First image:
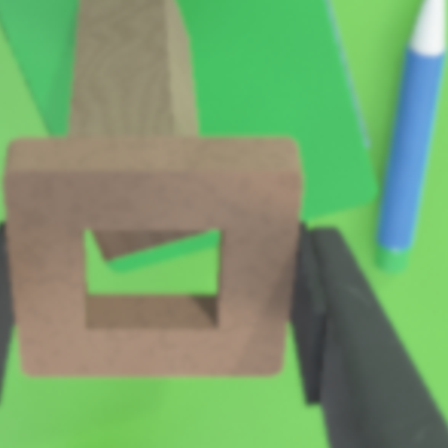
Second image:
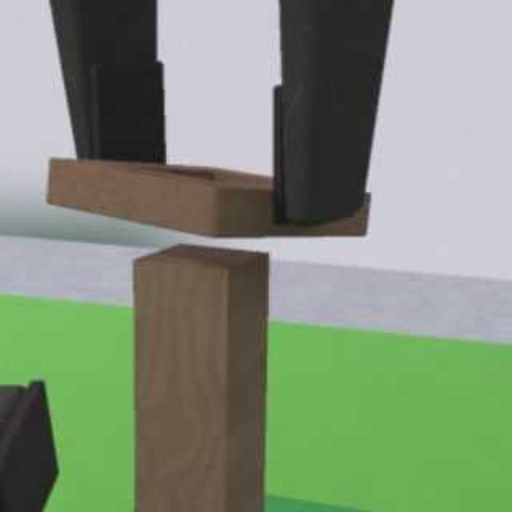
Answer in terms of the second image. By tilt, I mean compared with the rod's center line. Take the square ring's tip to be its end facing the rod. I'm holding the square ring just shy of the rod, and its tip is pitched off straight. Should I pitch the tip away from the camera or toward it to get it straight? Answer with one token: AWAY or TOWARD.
AWAY
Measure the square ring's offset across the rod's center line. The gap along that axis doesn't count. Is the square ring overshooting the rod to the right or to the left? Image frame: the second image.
right
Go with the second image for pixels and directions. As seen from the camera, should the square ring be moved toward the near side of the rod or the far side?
near
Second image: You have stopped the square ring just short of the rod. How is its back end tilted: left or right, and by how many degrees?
Right, 5°
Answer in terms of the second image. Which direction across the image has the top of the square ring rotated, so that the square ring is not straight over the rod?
Right
